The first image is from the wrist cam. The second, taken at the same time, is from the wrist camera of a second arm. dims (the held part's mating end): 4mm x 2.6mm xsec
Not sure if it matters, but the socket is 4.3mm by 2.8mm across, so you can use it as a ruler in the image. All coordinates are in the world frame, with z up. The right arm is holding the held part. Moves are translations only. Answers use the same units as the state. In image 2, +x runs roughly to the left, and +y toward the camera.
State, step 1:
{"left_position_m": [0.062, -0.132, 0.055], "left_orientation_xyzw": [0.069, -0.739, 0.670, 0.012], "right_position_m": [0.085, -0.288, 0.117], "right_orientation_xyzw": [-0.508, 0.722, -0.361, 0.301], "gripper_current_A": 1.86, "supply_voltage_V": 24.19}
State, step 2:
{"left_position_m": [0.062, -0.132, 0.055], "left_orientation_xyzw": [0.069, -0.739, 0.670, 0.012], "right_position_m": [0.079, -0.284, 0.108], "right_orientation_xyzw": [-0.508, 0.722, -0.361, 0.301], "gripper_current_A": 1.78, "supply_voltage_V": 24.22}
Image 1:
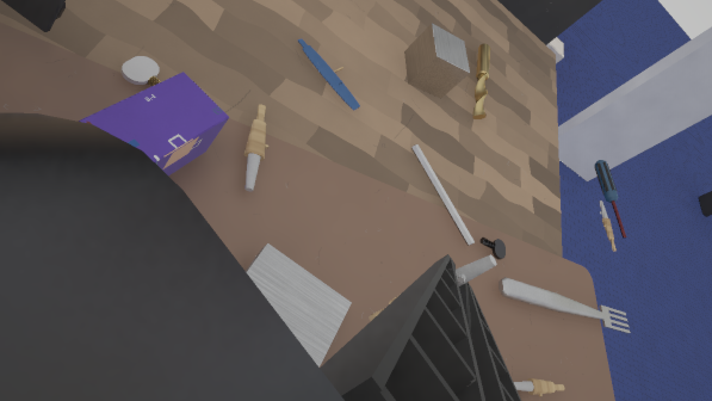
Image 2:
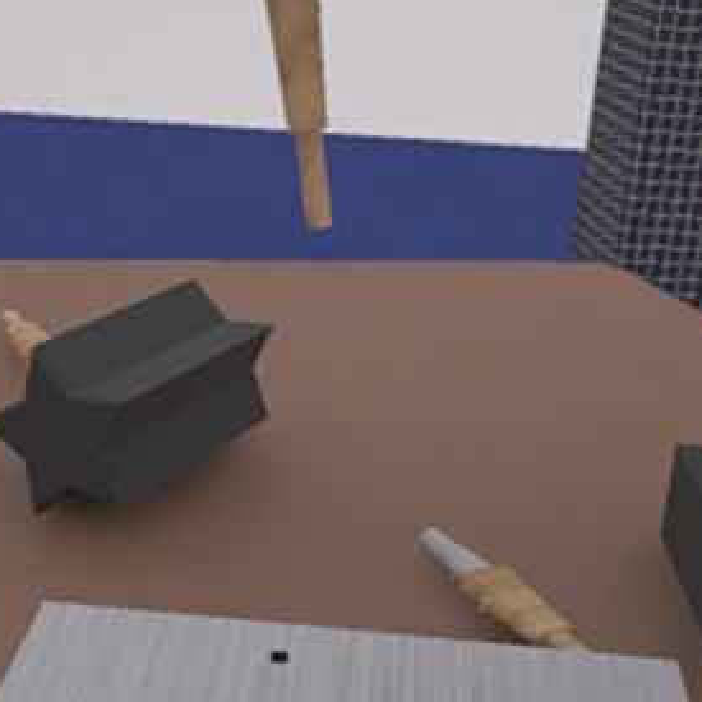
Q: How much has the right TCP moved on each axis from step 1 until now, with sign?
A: [-0.006, 0.004, -0.009]
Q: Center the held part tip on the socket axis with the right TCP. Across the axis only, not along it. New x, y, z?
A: [0.081, -0.285, 0.108]
